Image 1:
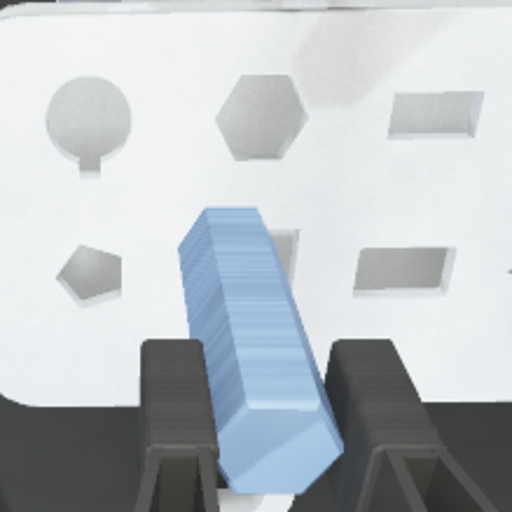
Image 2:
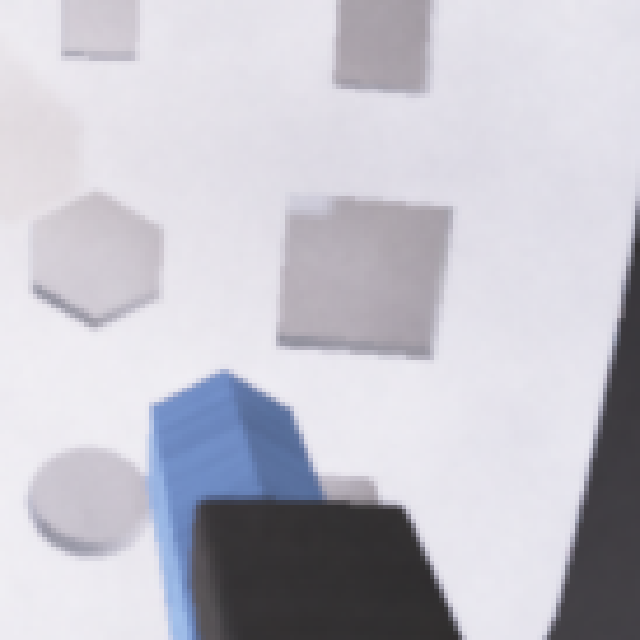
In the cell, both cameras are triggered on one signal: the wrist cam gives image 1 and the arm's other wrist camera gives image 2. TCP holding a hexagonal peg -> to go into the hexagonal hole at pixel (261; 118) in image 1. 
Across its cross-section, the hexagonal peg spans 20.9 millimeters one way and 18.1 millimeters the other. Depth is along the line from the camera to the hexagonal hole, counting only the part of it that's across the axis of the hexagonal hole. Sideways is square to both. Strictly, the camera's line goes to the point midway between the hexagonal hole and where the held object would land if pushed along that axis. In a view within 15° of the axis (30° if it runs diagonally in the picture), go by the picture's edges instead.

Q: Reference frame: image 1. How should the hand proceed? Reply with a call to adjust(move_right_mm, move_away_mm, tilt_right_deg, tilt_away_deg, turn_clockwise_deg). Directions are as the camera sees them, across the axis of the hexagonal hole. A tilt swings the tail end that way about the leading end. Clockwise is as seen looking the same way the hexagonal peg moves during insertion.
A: adjust(19.0, -9.4, 4, -4, 0)
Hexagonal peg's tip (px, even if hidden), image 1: (226, 245)
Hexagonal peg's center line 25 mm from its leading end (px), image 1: (240, 305)
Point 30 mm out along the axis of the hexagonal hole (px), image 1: (286, 152)
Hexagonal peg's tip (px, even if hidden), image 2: (218, 439)
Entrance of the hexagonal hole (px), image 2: (95, 261)
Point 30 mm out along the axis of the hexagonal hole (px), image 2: (83, 333)
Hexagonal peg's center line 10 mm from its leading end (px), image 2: (227, 476)
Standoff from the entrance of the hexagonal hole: 35 mm
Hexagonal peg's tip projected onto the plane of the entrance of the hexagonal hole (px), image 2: (212, 340)
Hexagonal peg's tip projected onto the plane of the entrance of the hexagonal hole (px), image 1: (207, 194)

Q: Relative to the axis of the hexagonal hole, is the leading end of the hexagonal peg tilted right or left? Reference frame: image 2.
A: Left
